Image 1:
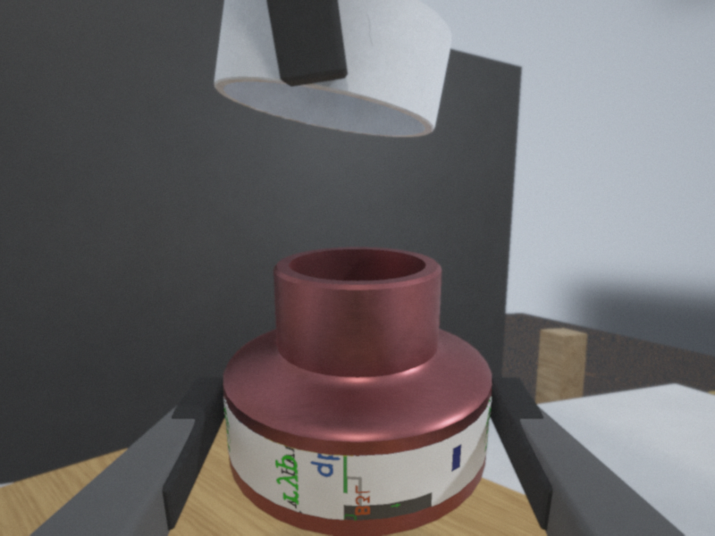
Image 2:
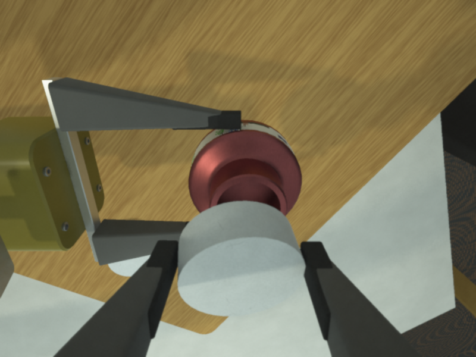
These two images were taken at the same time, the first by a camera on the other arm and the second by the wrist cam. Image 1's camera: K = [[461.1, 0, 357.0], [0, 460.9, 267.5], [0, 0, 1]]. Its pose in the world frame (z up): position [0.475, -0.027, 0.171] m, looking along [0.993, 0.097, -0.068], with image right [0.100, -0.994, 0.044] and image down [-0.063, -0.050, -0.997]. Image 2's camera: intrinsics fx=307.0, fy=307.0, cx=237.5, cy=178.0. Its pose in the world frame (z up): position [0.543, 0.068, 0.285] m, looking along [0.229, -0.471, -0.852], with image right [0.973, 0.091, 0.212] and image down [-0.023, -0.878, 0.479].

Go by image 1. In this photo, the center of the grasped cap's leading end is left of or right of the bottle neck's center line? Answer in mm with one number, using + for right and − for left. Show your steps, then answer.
Leading end at (326, 112), bottle neck at (357, 262)
Gap along the axis ≈ 33.1 mm
Pushed straight on, it lands at (328, 269)
Its miss has a component of 28.8 px left
Scale that way ≈ 4.38 px/mm
Offset = 28.8 / 4.38 = 6.6 mm
=> -6.6
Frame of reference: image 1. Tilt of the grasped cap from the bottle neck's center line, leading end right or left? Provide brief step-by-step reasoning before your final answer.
Leading end at (326, 112)
10 mm back along its center line: (334, 61)
If it were straight, that would be at (325, 59)
The difference has a component of 9.0 px right
At about 5.02 px/mm, that's 9.0 / 5.02 = 1.8 mm
Its rear end leans asin(1.8 / 10) = 10° that way, so its leading end points left
=> Left
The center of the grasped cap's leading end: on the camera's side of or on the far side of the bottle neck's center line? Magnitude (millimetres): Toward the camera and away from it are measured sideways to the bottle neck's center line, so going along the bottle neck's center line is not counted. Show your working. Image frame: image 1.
Image 1: leading end at (326, 112), bottle neck at (357, 262)
Image 2: leading end at (236, 243), bottle neck at (248, 210)
Let g be the gap along the axis, d the offset away from image 1's camera, and s the offset to the right in image 1
s ≈ -6.6 mm
In image 1 it looks 30.6 mm out along the axis: 0.97 g + 0.23 d + 0.01 s = 30.6
In image 2 it looks -6.1 mm across the axis (right is positive): 1.0 d - 0.07 s = -6.1
Solving: g = 33.2 mm, d = -6.6 mm
=> Camera's side, 6.6 mm
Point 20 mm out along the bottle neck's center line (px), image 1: (357, 176)
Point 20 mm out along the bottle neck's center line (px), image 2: (251, 235)
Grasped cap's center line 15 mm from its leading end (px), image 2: (242, 276)
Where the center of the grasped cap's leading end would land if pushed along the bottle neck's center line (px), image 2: (234, 199)
